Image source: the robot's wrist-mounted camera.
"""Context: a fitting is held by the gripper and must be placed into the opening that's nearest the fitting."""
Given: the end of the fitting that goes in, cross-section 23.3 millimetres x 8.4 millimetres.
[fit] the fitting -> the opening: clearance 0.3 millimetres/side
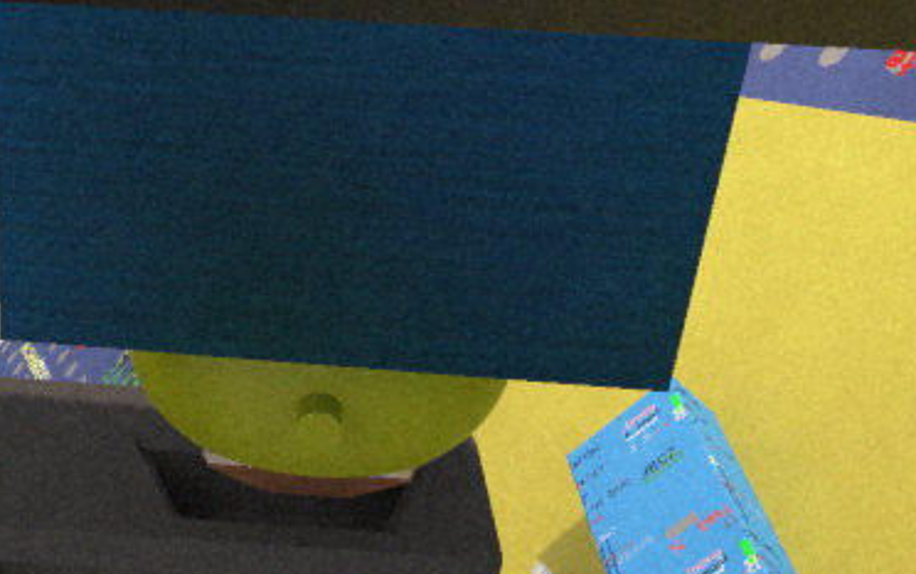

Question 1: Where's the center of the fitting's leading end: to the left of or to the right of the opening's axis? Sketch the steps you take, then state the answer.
Leading end at (305, 480), opening at (282, 481)
Gap along the axis ≈ 0.3 mm
Pushed straight in, it lands at (304, 482)
Its miss has a component of 22.5 px to the right
Scale that way ≈ 11.69 px/mm
Offset = 22.5 / 11.69 = 1.9 mm
Answer: right

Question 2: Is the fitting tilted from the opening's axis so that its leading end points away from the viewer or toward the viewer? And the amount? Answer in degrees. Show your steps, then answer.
If it were straight, the fitting would be seen about 52° from end-on
It's seen about 49° from end-on
Its tail end leans 52 - 49 = 3° toward the viewer, so its leading end points away from the viewer
Answer: 3° away
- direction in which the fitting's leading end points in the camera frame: [-0.05, 0.89, 0.45]
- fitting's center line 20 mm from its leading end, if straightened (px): (327, 279)
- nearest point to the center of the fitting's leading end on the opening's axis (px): (282, 479)
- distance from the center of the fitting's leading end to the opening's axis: 1.9 mm
